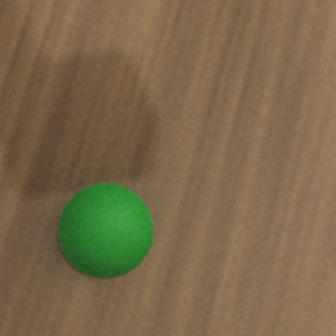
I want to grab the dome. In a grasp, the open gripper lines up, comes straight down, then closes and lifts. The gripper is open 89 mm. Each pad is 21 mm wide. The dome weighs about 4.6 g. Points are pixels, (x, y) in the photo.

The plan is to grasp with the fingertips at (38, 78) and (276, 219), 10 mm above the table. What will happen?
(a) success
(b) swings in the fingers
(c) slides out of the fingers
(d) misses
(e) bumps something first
d
